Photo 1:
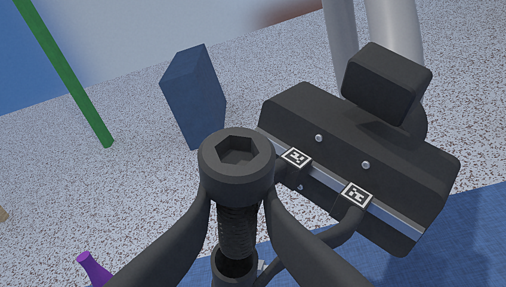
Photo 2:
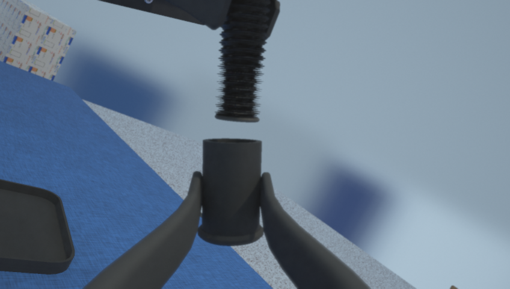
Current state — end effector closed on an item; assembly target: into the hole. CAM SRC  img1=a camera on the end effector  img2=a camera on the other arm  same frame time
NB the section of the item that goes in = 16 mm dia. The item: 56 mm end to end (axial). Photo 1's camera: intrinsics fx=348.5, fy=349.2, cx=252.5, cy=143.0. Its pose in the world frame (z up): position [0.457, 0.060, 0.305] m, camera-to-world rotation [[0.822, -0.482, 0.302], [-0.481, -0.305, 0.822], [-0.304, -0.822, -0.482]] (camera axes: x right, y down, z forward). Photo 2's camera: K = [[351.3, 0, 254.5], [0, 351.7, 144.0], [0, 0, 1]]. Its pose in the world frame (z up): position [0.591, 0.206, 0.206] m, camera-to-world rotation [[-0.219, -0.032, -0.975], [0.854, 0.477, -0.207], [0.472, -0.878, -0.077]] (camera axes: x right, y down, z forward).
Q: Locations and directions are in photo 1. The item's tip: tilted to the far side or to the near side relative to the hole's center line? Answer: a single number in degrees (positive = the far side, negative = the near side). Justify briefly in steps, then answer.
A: Tip at (237, 243)
50 mm back along its center line: (236, 163)
If it were straight, that would be at (237, 172)
The difference has a component of 10.3 px to the far side
At about 2.5 px/mm, that's 10.3 / 2.5 = 4.1 mm
Its back end leans asin(4.1 / 50) = 5° that way, so its tip points to the near side
Answer: -5
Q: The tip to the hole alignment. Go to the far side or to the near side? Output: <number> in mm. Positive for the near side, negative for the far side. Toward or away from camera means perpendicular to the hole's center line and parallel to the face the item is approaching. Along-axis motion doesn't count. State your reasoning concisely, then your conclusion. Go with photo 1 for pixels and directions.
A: Photo 1: tip at (237, 243), hole at (234, 258)
Photo 2: tip at (237, 119), hole at (232, 140)
Let g be the gap along the axis, d the offset away from photo 1's camera, and s the offset to the right in photo 1
s ≈ 1.3 mm
In photo 1 it looks 6.2 mm out along the axis: 0.39 g + 0.92 d - 0.01 s = 6.2
In photo 2 it looks 7.1 mm out along the axis: 1.0 g - 0.06 d - 0.05 s = 7.1
Solving: g = 7.4 mm, d = 3.6 mm
Answer: 3.6
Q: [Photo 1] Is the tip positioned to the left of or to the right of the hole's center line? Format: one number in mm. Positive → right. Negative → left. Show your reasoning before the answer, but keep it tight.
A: Tip at (237, 243), hole at (234, 258)
Gap along the axis ≈ 7.4 mm
Pushed straight in, it lands at (237, 250)
Its miss has a component of 3.0 px right
Scale that way ≈ 2.29 px/mm
Offset = 3.0 / 2.29 = 1.3 mm
Answer: 1.3
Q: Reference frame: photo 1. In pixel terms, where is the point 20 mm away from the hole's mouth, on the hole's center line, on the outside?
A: (234, 237)
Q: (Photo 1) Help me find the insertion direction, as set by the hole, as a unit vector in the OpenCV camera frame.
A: [-0.03, 0.66, 0.75]
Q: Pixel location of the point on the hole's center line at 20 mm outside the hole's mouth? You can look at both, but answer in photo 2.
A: (233, 83)
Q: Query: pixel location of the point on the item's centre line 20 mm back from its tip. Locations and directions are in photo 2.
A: (241, 60)
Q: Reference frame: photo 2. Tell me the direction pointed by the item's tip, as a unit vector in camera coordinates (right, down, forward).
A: [-0.08, 0.99, 0.15]
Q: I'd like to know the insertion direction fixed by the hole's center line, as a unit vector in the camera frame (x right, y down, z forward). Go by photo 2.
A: [-0.03, 1.00, 0.09]
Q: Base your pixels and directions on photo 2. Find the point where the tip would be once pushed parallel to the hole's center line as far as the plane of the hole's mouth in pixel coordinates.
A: (236, 141)
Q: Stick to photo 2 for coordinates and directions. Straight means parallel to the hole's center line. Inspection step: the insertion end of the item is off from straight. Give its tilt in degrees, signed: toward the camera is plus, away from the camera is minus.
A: -3°
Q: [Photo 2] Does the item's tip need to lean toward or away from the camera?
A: It needs to lean toward the camera.
